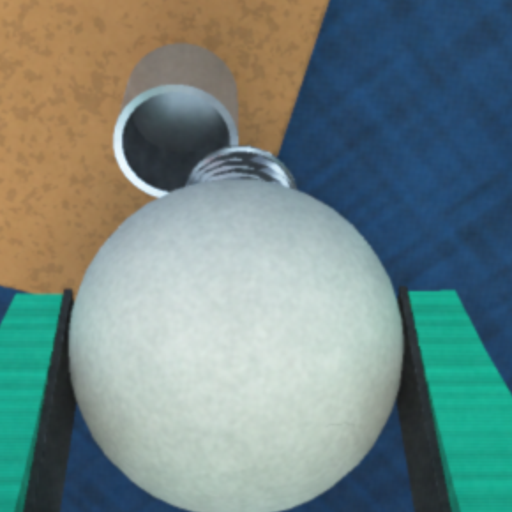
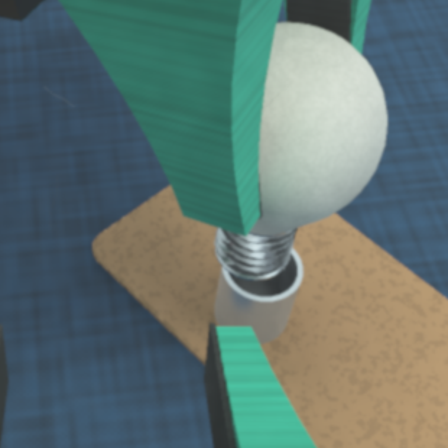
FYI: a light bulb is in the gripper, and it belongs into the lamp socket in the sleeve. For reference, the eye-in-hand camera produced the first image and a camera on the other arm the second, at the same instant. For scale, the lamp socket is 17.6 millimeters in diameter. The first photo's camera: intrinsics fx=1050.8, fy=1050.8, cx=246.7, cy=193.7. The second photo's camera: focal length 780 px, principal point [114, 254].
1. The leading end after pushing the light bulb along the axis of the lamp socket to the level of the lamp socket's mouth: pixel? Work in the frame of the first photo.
[240, 146]
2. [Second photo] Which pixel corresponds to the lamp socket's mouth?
[262, 267]
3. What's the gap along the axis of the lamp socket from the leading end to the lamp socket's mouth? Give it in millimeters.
18.8 mm
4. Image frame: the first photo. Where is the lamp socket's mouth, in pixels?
[176, 143]
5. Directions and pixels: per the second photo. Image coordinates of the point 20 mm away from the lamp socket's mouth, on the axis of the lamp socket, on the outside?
[274, 218]
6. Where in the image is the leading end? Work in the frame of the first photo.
[241, 196]
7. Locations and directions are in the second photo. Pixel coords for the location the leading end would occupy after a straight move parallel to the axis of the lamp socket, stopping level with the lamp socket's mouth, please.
[241, 295]
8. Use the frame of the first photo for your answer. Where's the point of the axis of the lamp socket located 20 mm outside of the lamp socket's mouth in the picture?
[169, 196]
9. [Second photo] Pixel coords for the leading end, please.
[251, 251]
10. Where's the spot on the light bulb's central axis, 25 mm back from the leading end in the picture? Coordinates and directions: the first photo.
[238, 282]
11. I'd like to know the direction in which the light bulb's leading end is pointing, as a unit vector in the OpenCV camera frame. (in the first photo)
[0.01, -0.42, 0.91]
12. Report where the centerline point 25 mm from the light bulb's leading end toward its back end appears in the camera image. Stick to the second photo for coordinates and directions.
[268, 177]
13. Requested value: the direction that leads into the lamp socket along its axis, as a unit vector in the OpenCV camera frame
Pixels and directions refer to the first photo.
[-0.01, -0.42, 0.91]
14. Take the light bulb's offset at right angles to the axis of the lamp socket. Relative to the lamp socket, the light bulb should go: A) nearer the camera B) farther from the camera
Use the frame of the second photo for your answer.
B
